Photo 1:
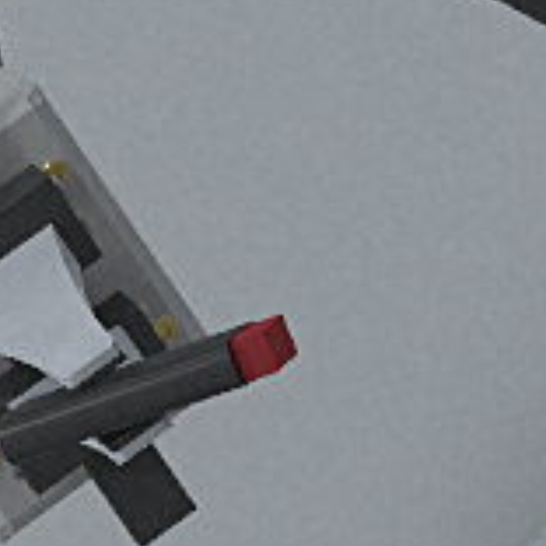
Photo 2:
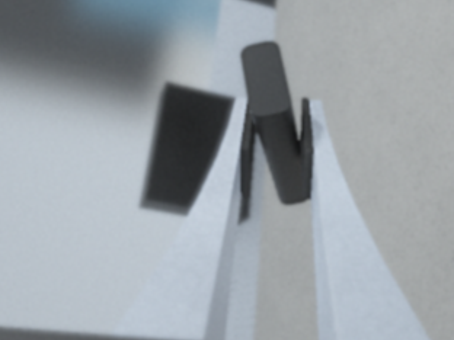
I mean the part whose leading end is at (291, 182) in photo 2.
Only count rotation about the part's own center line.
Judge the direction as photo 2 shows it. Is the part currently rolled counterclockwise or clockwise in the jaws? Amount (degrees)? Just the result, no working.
11.2° counterclockwise
